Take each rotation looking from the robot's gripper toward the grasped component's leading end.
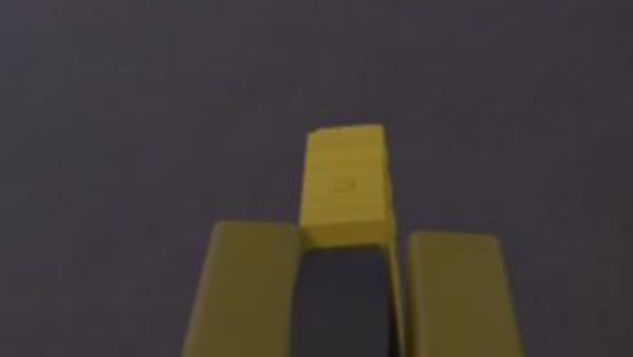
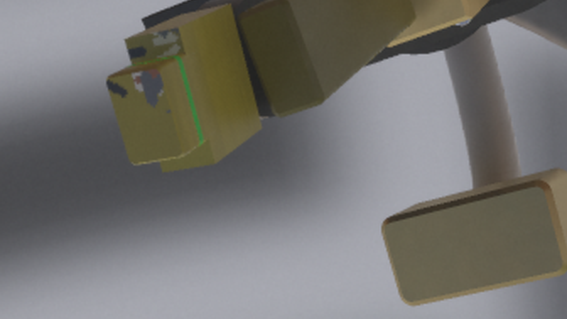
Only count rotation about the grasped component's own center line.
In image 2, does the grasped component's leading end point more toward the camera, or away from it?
Toward

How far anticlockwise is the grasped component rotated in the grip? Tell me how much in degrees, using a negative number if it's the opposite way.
+8

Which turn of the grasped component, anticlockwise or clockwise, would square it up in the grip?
Clockwise
